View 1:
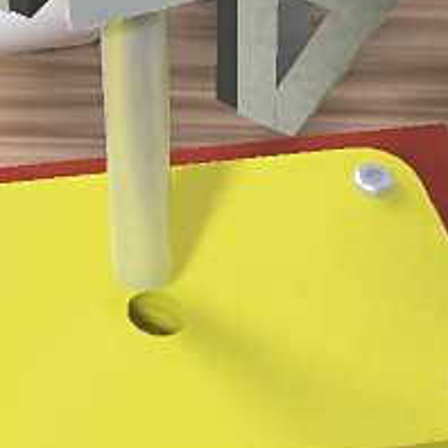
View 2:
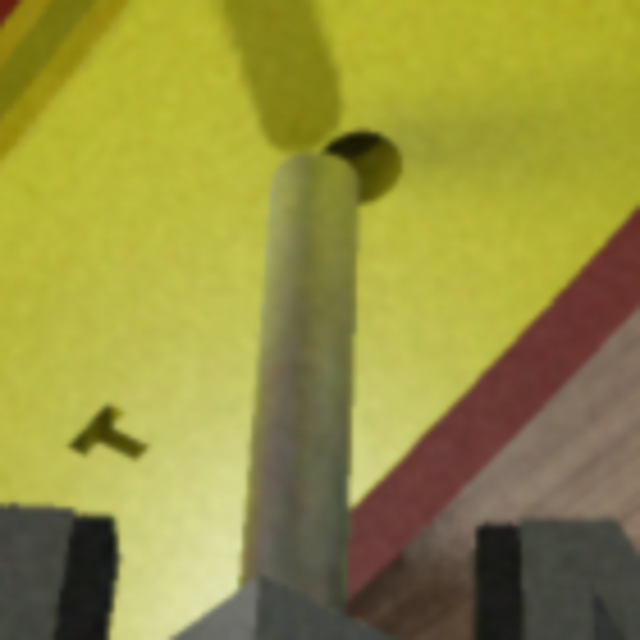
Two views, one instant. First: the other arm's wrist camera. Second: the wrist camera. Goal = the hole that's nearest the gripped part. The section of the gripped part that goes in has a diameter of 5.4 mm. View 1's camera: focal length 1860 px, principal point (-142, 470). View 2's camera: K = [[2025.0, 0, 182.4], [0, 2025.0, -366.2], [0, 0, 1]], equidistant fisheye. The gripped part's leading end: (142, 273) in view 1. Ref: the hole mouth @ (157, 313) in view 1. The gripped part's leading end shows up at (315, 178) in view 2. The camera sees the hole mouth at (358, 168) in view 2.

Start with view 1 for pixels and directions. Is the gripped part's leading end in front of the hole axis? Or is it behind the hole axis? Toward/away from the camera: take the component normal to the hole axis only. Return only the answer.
Behind
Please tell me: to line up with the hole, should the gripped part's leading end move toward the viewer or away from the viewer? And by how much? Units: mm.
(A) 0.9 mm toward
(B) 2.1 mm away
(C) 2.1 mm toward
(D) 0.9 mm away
C
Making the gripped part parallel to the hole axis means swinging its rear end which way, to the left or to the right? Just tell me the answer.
Right
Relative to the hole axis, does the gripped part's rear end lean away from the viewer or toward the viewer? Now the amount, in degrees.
4 degrees toward
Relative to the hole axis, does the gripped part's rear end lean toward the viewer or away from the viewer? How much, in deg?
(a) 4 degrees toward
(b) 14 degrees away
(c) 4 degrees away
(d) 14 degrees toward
a
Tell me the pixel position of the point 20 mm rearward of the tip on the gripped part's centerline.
(137, 118)
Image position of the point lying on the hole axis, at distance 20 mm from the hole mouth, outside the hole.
(205, 159)
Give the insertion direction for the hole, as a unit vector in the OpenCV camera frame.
[-0.07, 0.58, 0.81]
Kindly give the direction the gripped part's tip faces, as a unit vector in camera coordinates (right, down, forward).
[0.15, 0.57, 0.81]
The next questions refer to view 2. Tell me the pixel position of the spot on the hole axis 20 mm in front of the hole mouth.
(412, 364)
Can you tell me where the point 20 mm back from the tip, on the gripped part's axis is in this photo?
(302, 422)
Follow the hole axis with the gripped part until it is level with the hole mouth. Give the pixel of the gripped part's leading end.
(310, 157)
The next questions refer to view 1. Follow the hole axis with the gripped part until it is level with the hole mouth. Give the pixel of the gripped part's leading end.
(137, 290)
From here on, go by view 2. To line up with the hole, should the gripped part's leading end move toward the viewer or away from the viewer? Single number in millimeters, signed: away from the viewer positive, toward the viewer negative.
1.7
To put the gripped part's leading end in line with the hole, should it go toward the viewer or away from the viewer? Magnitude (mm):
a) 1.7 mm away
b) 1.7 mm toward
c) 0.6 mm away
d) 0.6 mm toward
a
